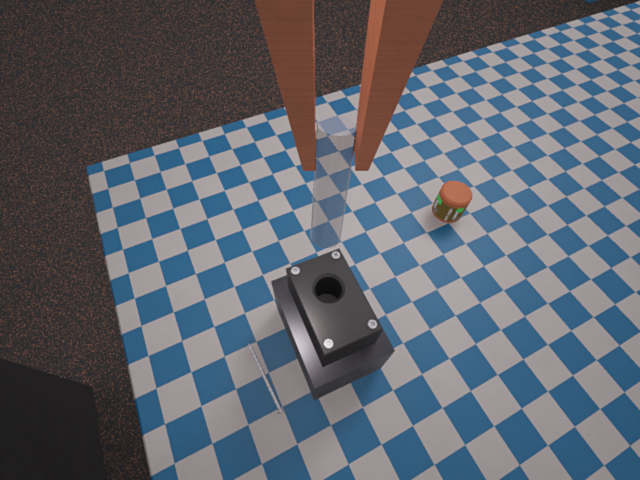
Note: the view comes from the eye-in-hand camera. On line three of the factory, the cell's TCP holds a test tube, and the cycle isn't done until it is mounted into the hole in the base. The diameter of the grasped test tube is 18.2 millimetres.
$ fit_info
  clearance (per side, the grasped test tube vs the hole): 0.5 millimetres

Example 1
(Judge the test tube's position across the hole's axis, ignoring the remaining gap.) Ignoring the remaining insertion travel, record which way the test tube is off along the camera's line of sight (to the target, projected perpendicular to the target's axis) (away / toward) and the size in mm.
Away, 12.0 mm

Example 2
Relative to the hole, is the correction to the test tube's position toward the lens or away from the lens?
Toward the lens

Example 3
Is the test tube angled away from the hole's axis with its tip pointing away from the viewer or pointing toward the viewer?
Toward

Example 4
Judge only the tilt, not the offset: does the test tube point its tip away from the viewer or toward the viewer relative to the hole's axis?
Toward
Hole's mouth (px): (328, 288)
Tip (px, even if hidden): (325, 237)
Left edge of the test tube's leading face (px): (311, 236)
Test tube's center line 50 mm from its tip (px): (332, 168)
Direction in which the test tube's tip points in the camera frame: [-0.06, 0.68, 0.73]
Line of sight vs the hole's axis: 24°
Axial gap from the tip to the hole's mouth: 46.3 mm
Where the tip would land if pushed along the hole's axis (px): (323, 271)
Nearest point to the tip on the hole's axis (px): (332, 256)
